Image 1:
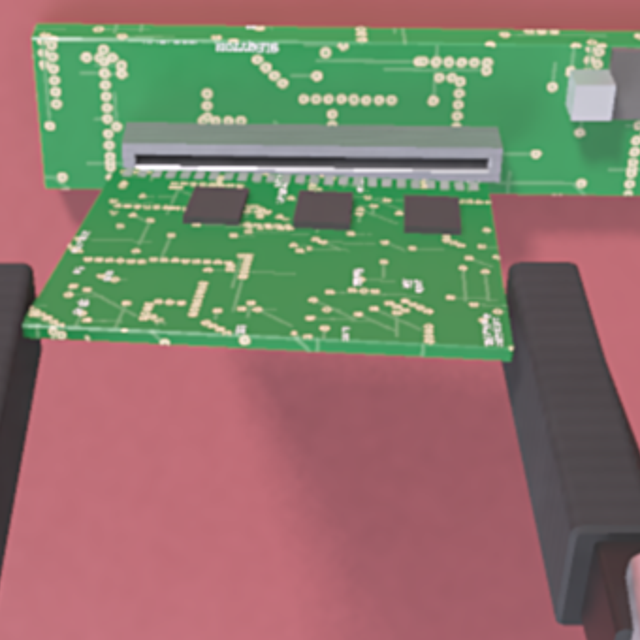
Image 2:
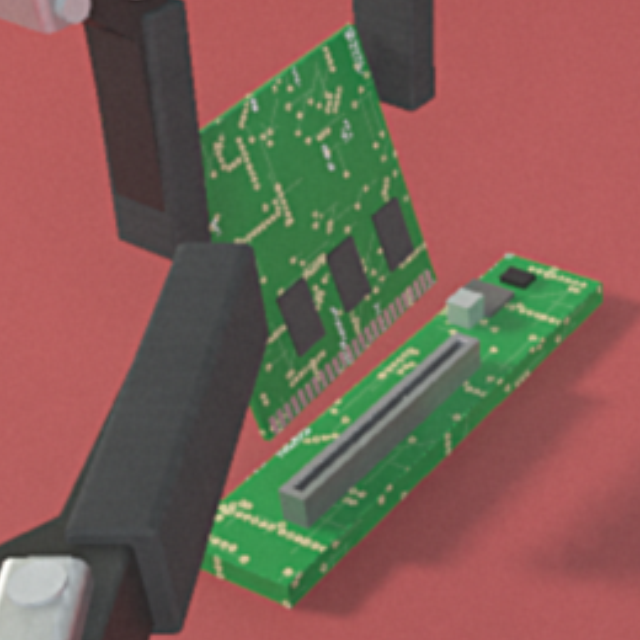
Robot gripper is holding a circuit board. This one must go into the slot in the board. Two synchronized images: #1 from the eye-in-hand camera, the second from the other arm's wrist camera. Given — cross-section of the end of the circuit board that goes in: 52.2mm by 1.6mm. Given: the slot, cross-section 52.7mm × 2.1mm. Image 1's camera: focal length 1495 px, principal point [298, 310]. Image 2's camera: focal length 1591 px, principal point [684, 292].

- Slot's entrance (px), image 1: [312, 163]
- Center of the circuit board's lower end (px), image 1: [300, 179]
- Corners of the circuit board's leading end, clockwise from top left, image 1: [120, 166], [483, 181], [482, 192], [120, 177]
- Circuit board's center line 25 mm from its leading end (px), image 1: [287, 241]
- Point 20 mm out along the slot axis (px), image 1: [313, 231]
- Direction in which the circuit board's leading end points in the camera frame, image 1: [0.07, -0.39, 0.92]
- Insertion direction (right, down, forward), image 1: [0.00, -0.55, 0.83]
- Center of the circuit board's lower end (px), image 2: [355, 356]
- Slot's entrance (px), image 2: [385, 409]
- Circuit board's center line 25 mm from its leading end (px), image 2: [314, 245]
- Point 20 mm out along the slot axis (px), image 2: [375, 325]
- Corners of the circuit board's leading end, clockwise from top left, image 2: [266, 438], [429, 282], [435, 283], [272, 440]
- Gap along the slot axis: 13 mm
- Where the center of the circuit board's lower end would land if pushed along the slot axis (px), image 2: [362, 408]
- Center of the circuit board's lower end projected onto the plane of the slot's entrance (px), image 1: [300, 138]

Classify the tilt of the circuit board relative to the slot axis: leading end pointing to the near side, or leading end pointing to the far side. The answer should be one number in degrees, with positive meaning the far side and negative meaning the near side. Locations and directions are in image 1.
+10.9

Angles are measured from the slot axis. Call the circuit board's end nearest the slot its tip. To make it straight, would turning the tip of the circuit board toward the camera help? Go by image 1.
Yes

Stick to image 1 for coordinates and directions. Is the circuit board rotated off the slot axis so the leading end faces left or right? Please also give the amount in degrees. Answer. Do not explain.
3.9° right

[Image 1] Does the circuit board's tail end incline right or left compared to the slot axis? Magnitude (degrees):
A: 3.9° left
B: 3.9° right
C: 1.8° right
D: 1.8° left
A

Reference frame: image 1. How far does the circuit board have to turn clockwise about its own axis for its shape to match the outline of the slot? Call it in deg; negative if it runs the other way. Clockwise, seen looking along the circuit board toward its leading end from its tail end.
0.0

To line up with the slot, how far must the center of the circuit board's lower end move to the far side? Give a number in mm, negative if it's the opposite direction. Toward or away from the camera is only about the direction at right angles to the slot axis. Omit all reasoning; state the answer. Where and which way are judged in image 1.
+4

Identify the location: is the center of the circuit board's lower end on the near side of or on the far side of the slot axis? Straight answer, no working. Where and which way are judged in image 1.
Near side

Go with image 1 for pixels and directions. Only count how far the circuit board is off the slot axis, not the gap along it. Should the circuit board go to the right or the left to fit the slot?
It should go to the right.
